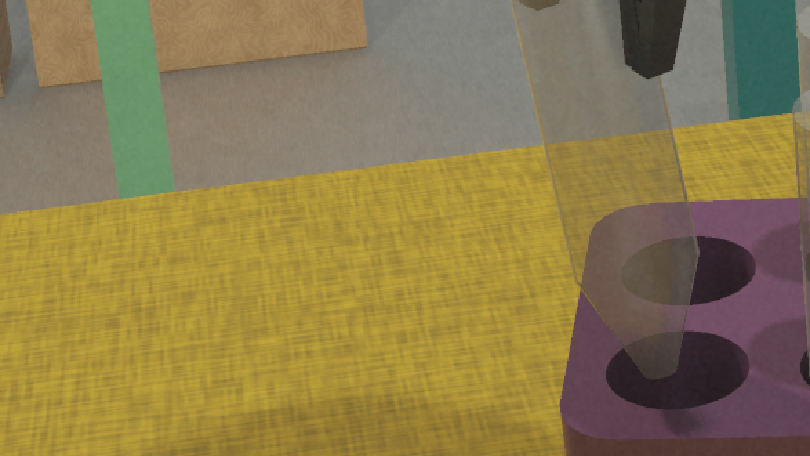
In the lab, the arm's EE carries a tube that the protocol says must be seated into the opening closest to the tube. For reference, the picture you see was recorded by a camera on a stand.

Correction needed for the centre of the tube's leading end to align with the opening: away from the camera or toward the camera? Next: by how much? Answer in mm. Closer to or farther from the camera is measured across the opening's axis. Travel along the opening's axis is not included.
away, 2.5 mm
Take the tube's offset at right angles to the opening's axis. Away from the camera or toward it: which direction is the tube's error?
Toward the camera.
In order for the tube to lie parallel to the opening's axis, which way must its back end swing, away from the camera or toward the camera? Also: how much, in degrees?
toward, 15°
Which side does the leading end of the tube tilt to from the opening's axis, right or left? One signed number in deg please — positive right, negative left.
7
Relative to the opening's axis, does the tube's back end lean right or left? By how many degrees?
left, 7°
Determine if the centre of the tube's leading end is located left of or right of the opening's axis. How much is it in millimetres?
left, 2.6 mm
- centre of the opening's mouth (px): [677, 369]
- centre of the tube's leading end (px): [660, 373]
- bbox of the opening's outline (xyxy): [605, 331, 749, 409]
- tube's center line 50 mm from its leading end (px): [588, 51]
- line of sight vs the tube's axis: 73°
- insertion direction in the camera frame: [0.11, 0.89, 0.45]
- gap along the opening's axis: 1.1 mm
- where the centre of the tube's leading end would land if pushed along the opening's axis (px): [661, 379]
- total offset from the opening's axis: 3.6 mm
